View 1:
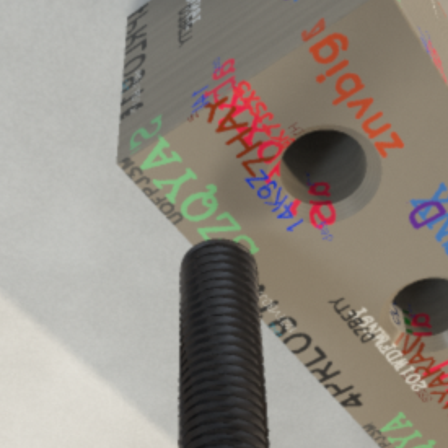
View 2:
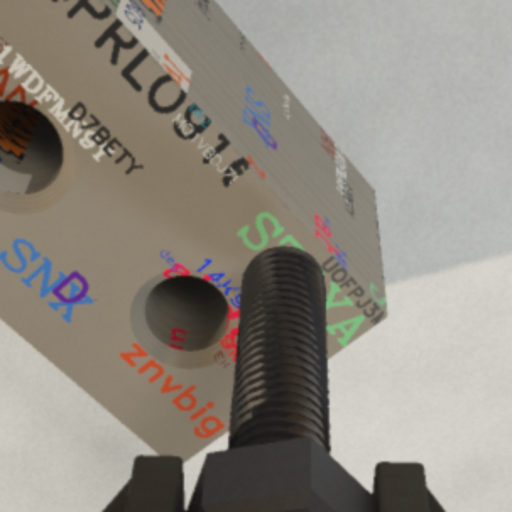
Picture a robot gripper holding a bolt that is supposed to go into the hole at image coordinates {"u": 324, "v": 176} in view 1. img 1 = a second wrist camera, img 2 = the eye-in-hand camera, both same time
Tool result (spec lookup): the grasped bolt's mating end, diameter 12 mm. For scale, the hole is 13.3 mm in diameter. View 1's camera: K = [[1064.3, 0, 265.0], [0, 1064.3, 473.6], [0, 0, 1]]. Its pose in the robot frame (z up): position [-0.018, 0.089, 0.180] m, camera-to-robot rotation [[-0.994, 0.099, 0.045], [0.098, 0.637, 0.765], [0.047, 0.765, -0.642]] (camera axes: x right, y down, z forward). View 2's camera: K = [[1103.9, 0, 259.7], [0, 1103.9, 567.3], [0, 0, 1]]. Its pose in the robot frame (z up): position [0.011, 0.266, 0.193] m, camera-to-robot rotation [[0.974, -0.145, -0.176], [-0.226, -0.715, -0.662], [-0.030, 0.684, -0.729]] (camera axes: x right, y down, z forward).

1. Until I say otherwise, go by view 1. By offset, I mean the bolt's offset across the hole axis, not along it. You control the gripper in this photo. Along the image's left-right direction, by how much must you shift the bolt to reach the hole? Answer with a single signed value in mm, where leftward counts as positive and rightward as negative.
-16.9 mm

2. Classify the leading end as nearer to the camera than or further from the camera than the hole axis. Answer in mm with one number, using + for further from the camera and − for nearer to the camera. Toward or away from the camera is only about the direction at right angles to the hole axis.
8.3

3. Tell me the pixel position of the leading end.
[218, 268]

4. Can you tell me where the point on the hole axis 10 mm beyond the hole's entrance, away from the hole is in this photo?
[329, 217]

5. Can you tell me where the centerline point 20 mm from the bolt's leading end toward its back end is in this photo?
[221, 360]

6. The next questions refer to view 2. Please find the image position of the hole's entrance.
[186, 320]

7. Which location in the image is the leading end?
[283, 283]

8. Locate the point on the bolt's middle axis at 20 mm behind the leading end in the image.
[281, 361]

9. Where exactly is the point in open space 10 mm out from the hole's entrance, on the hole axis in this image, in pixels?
[181, 356]

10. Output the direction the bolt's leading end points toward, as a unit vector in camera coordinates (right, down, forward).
[0.03, -0.68, 0.73]

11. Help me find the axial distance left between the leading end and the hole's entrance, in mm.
8.9

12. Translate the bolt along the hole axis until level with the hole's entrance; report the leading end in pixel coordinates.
[284, 252]

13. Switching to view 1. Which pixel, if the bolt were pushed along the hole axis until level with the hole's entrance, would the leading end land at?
[217, 231]

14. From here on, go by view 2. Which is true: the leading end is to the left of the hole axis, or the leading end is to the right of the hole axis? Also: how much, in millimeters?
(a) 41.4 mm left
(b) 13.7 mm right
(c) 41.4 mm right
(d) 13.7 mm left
b

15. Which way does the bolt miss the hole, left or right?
right
